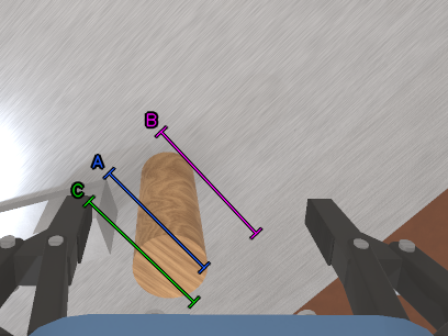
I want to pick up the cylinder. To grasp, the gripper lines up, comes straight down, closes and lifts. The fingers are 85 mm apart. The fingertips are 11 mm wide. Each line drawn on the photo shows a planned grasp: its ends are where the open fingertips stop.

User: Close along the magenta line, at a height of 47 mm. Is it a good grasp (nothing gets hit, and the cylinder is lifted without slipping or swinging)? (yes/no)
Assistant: no
